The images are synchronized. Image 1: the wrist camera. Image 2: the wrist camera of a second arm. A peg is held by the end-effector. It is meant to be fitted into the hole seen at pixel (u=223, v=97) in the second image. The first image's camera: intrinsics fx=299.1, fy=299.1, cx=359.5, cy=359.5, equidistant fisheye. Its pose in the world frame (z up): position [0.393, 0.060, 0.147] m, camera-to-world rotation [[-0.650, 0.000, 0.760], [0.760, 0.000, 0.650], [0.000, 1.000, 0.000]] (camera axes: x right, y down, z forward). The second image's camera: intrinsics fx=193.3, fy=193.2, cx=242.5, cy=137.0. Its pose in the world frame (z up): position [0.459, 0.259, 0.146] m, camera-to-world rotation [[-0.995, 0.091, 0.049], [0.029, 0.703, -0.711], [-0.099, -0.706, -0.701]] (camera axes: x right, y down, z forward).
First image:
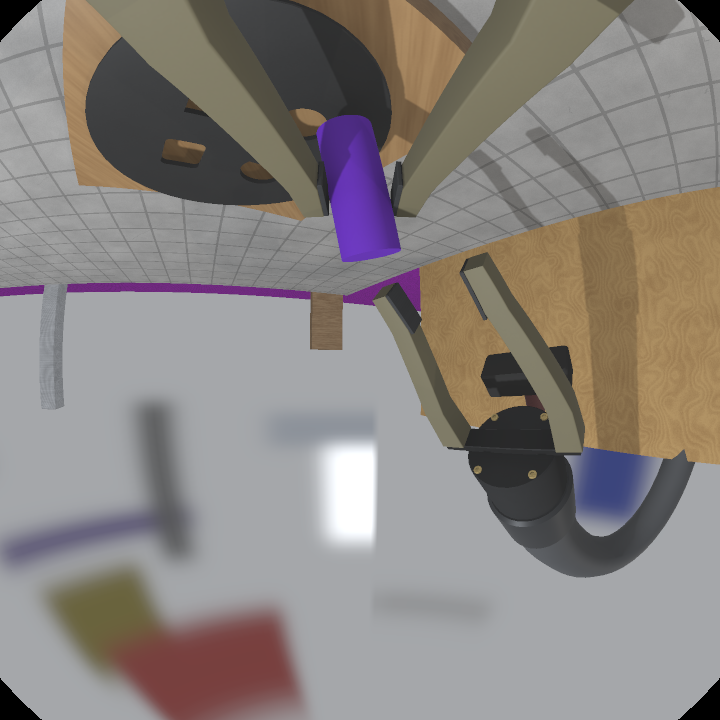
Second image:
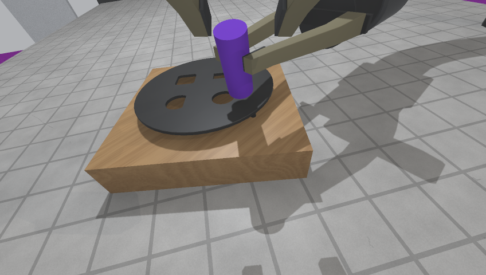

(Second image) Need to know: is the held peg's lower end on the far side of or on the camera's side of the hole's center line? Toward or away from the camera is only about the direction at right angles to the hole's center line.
Camera's side
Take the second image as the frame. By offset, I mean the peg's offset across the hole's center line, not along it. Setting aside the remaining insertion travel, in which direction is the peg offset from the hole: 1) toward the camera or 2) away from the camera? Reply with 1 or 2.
1
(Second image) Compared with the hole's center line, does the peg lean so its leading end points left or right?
Right
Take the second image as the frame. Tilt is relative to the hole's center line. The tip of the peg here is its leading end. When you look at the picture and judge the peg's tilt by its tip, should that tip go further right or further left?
The tip should go further left.
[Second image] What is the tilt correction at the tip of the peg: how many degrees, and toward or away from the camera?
16° toward the camera
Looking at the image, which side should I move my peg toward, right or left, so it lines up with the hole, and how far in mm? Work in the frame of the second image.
Left, 16.6 mm
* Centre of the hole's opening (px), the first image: (302, 125)
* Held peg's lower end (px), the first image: (344, 129)
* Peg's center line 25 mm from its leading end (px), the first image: (356, 184)
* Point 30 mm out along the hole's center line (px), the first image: (296, 178)
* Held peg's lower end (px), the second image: (240, 89)
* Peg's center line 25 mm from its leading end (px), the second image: (236, 65)
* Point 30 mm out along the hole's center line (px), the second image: (216, 66)
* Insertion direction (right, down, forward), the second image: [0.10, 0.71, 0.70]
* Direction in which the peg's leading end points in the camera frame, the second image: [0.12, 0.48, 0.87]
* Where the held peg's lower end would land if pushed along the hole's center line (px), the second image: (242, 100)
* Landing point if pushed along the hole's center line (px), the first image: (344, 111)
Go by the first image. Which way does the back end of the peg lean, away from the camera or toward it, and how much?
Away from the camera, 10 degrees.
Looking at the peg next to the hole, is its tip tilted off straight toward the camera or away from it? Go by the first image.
Its tip is tilted off toward the camera.
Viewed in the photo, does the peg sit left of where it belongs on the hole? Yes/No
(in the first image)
No
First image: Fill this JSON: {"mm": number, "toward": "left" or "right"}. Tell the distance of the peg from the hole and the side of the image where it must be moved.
{"mm": 16.7, "toward": "left"}
